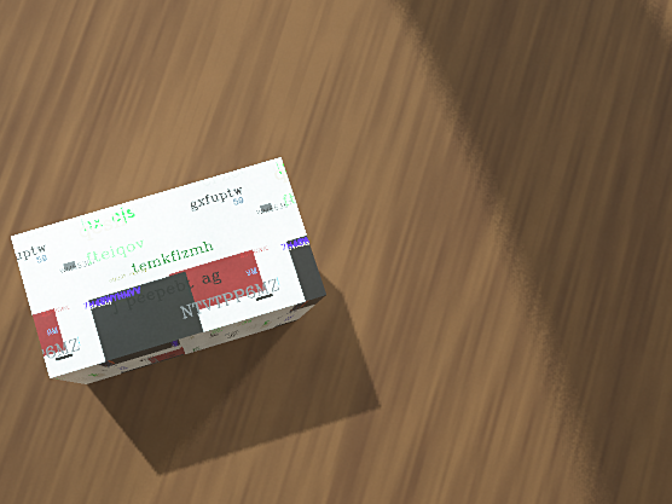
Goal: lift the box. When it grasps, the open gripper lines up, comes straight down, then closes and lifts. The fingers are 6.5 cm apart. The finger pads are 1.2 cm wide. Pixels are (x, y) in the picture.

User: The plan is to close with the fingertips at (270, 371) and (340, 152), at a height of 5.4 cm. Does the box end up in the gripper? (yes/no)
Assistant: no
